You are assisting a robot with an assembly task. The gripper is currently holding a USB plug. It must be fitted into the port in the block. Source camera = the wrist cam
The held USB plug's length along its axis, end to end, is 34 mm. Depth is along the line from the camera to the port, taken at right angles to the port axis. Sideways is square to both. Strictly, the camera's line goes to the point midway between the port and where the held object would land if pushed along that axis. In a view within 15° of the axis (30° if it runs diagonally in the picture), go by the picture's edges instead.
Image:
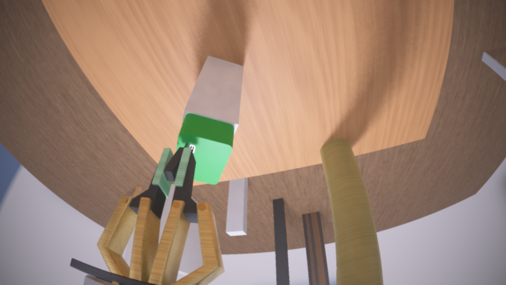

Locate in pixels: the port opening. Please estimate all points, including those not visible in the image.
[191, 149]
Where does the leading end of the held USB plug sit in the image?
[188, 147]
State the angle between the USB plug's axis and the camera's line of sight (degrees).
44.6°
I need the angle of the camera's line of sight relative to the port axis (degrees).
50.4°
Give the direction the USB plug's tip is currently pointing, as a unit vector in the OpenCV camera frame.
[0.16, -0.56, 0.82]
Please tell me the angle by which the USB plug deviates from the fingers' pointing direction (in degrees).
14.9°
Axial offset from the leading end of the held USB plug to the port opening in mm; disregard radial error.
1 mm
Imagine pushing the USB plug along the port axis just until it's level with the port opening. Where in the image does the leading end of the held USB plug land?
[188, 146]
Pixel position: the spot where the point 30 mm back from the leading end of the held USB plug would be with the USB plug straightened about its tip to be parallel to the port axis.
[179, 178]
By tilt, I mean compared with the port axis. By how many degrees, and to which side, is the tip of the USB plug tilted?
13.0° to the right
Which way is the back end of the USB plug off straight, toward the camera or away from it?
Toward the camera, by 7.4°.
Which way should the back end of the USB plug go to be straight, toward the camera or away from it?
Away from the camera, by 7.4°.
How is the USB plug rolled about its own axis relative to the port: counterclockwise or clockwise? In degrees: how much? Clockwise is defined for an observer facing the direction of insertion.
Unclear from this view: somewhere between 9.0° clockwise and 26.0° counterclockwise. A closer look or another angle would help.
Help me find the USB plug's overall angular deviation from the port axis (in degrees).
14.9°
